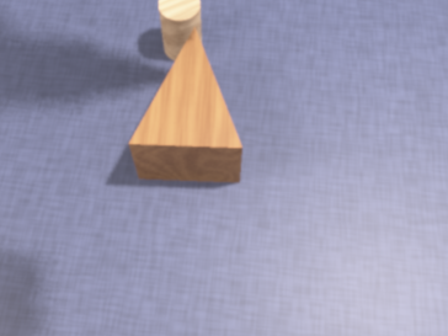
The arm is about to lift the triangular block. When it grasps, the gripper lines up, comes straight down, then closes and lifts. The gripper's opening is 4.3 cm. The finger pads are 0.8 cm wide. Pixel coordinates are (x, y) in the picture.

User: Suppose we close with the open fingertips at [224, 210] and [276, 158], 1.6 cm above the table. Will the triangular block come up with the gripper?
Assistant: No.
